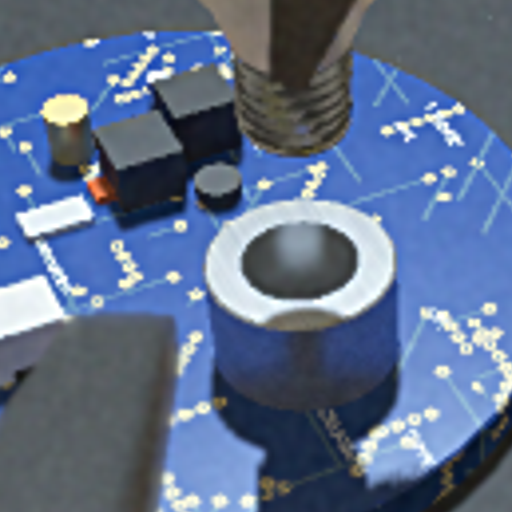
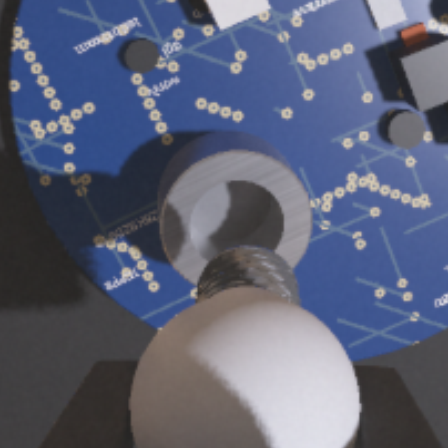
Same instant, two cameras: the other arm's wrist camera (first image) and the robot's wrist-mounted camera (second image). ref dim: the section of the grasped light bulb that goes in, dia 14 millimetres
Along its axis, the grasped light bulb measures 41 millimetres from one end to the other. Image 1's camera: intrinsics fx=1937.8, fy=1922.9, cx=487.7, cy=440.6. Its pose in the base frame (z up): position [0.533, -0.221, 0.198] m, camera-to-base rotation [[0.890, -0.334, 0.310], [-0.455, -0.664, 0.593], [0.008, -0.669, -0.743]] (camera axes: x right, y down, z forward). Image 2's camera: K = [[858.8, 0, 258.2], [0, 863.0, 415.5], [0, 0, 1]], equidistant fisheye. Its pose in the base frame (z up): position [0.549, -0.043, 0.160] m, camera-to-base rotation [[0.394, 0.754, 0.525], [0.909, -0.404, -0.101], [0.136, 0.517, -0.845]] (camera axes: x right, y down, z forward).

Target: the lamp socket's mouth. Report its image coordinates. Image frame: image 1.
(300, 260)

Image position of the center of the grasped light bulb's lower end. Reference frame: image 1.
(294, 118)

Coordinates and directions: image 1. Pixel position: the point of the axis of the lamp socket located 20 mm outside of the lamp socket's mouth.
(289, 138)

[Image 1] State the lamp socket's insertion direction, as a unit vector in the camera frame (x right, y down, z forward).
[-0.01, 0.67, 0.74]

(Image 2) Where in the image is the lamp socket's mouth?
(237, 225)

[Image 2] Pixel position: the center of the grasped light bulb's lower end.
(247, 290)

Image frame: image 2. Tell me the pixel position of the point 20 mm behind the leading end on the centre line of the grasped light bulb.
(245, 364)

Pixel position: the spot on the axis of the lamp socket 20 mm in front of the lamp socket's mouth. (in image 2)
(253, 272)

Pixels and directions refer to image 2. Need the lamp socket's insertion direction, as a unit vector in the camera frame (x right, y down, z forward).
[-0.14, -0.52, 0.84]

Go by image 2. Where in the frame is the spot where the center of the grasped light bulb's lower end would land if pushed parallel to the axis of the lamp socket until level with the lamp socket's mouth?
(229, 231)

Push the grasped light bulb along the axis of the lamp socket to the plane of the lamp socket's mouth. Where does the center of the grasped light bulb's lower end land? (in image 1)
(307, 267)

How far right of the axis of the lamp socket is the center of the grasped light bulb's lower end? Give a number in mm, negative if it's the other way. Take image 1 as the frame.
+1

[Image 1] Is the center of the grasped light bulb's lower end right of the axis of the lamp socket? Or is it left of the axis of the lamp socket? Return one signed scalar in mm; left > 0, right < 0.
-1

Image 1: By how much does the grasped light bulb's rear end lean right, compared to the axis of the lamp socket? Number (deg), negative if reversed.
+1

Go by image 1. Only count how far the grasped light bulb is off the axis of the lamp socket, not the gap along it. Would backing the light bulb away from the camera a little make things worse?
No

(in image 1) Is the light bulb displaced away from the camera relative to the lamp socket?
No

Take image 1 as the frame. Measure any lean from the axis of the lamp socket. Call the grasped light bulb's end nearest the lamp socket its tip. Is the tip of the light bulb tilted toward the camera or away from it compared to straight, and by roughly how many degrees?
Away from the camera, 8°

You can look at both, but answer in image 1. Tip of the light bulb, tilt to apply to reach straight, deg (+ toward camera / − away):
8°
